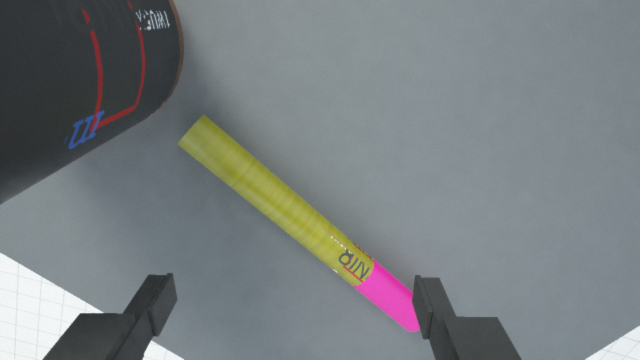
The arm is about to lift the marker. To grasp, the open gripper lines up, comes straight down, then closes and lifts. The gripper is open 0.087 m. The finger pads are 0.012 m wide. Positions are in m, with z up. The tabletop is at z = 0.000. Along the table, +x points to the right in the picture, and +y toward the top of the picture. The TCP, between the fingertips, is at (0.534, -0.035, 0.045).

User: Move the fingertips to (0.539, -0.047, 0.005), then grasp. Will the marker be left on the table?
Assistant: No.

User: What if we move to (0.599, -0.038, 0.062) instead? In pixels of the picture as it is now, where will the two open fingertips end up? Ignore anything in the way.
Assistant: (358, 330) and (625, 333)

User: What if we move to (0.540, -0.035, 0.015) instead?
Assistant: (215, 241) and (413, 242)
